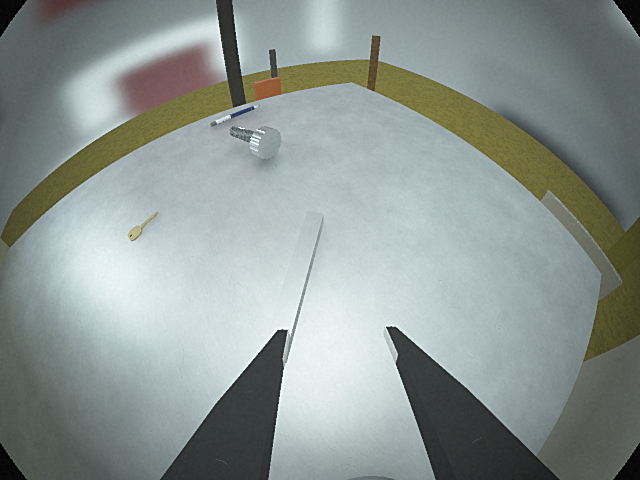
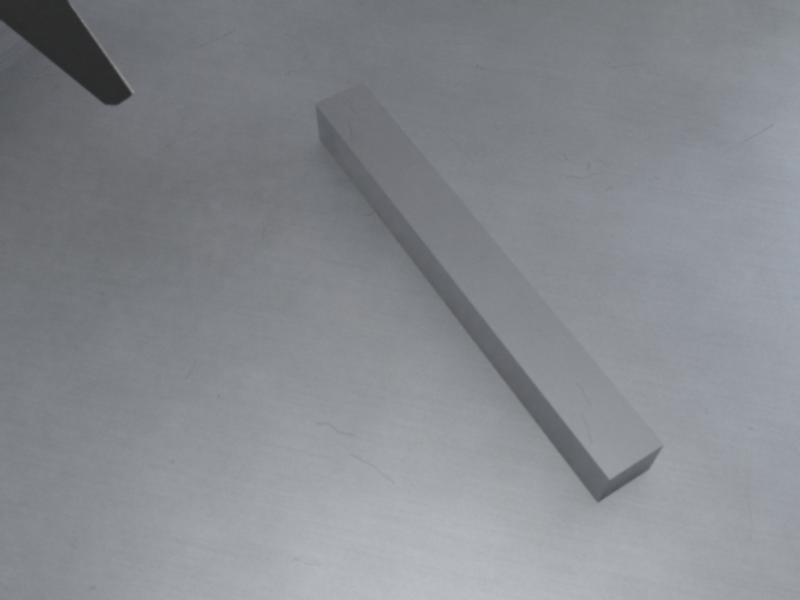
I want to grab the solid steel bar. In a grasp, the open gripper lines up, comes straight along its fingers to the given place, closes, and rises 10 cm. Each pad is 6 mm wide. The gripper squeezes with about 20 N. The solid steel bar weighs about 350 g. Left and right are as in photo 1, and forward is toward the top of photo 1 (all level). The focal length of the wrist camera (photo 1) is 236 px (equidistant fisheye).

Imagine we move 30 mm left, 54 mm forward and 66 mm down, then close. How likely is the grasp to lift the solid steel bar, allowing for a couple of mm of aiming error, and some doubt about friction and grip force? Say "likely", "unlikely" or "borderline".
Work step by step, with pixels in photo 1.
Open fingertips: [267, 290] and [324, 290]
Their height above the table: 7 mm
Way in: clear.
The fingers overlap it by 20 mm from their tips.
Width at the pads: 21 mm
Once gripped, the pads press on it head-on.
Weight: about 350 g
Center of mass: [297, 278]
The pads can hold that.
Answer: likely
